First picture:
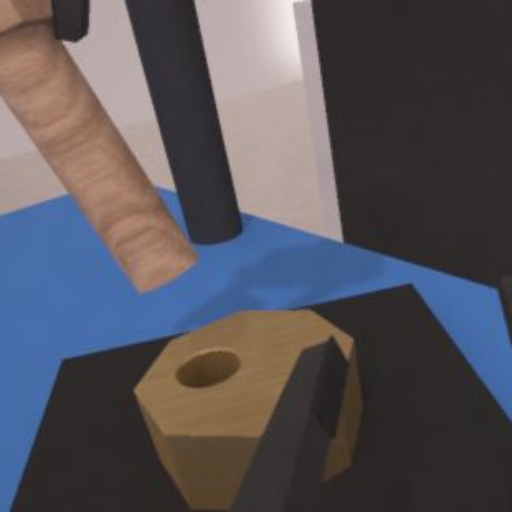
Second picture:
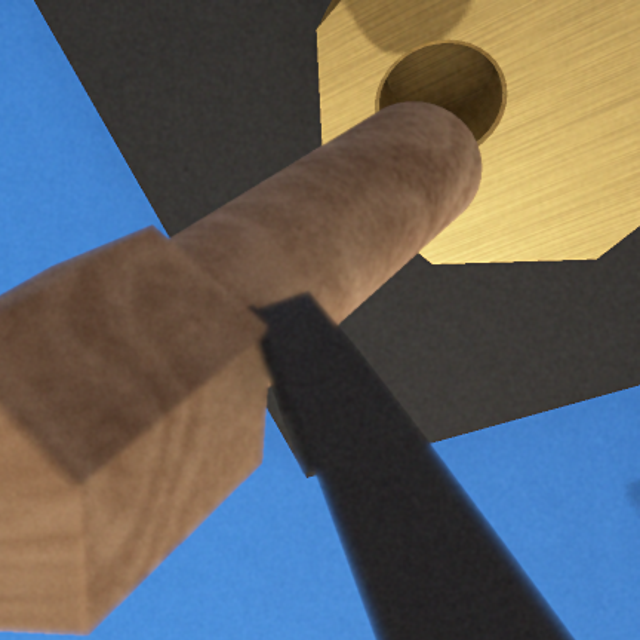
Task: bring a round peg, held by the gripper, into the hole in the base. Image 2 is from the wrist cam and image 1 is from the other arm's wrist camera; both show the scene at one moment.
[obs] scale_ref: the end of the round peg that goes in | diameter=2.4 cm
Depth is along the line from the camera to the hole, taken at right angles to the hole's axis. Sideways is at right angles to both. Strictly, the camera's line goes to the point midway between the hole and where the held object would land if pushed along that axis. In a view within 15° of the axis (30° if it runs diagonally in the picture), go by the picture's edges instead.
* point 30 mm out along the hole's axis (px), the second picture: (439, 143)
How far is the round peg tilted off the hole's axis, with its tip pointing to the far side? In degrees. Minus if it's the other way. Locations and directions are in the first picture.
-12
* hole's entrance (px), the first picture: (208, 366)
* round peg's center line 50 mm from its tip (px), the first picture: (82, 144)
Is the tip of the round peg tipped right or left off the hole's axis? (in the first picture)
right
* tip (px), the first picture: (168, 273)
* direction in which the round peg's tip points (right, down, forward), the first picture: [0.42, 0.82, 0.39]
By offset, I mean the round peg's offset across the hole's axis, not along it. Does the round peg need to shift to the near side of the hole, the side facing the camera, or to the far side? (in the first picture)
near
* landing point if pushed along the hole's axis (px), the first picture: (197, 367)
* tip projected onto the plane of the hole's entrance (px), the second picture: (416, 106)
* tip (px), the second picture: (412, 167)
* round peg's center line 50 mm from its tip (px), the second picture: (280, 265)
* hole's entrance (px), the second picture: (439, 102)
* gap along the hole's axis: 41.8 mm
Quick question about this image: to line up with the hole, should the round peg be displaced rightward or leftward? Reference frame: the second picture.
It should be displaced rightward.
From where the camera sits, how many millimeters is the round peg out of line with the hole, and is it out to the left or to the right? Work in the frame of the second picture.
4.3 mm, to the left
